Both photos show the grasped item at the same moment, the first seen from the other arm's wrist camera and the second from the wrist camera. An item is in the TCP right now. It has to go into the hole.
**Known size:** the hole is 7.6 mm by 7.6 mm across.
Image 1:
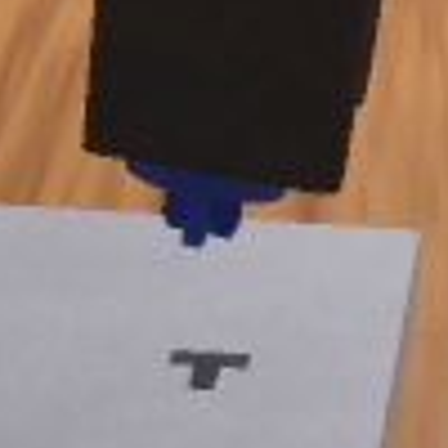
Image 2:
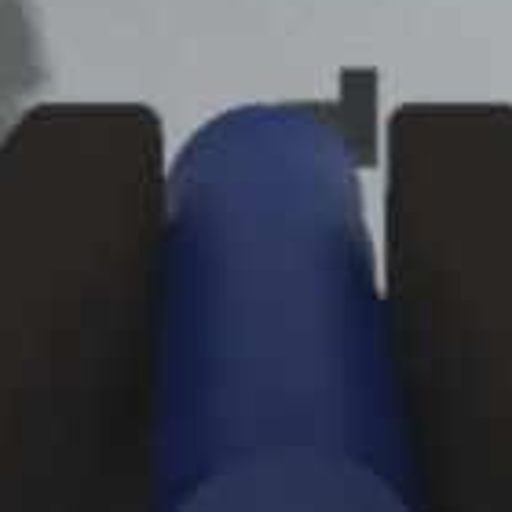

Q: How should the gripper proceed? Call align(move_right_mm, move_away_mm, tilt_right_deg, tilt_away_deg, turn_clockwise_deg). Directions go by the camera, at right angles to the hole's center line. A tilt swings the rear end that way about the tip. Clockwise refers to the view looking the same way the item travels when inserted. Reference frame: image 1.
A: align(0.8, 4.0, -9, -3, 0)
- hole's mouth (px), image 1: [205, 370]
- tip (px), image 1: [196, 236]
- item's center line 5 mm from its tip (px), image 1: [204, 185]
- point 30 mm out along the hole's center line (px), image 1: [204, 75]
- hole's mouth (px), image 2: [325, 118]
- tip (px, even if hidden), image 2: [259, 176]
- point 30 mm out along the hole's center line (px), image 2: [319, 248]
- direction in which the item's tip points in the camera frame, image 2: [-0.08, -0.27, 0.96]
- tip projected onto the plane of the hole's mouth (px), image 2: [269, 116]
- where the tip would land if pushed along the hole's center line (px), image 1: [197, 389]

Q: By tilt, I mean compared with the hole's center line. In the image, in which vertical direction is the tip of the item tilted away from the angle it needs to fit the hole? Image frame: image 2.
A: Up

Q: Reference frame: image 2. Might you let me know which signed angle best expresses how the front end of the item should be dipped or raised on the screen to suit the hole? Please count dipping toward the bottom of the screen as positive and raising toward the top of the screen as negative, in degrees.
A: +9°
